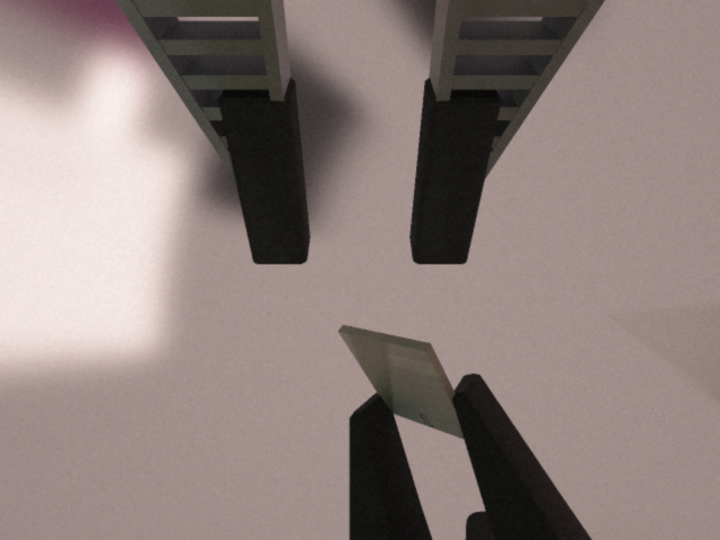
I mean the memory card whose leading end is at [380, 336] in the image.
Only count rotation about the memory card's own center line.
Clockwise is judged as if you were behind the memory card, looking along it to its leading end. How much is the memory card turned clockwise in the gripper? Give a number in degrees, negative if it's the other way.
-27
